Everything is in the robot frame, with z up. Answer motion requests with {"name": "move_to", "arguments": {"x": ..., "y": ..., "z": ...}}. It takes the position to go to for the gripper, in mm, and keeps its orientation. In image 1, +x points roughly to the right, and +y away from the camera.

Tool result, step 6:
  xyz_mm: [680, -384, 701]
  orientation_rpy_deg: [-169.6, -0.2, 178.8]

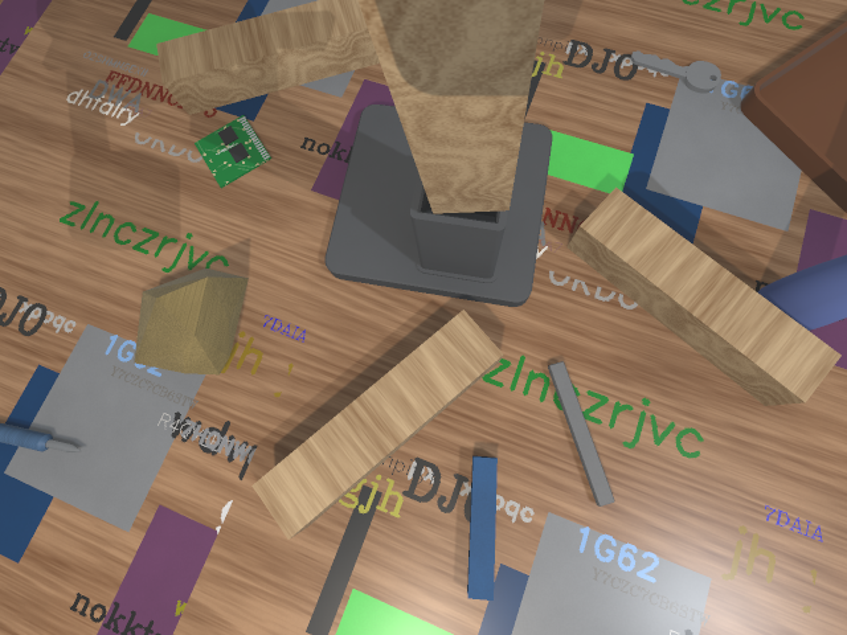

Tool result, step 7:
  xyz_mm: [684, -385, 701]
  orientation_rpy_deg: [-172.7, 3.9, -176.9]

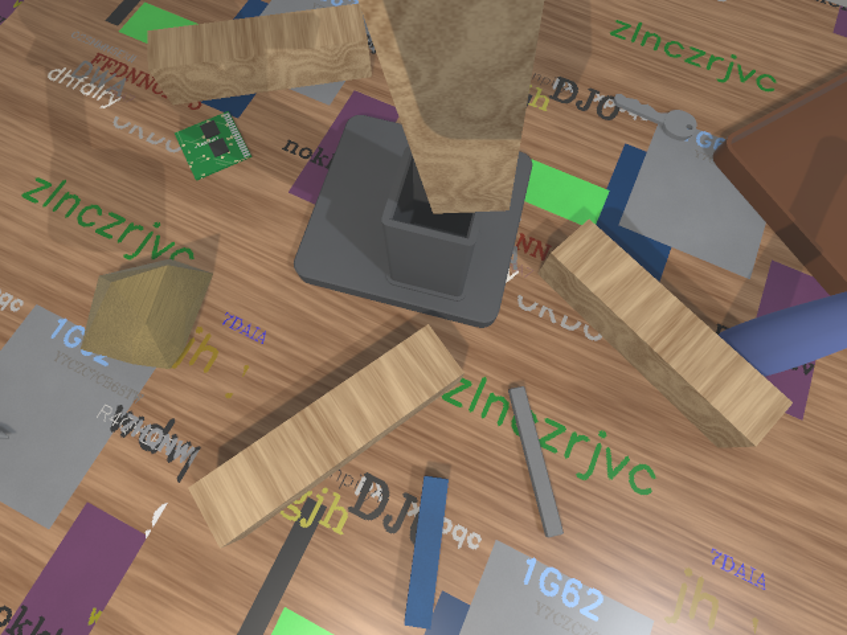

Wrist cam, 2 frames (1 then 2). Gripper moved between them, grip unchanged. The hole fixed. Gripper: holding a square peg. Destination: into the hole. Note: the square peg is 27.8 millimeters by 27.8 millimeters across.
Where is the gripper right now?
[684, -385, 701]
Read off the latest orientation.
[-172.7, 3.9, -176.9]
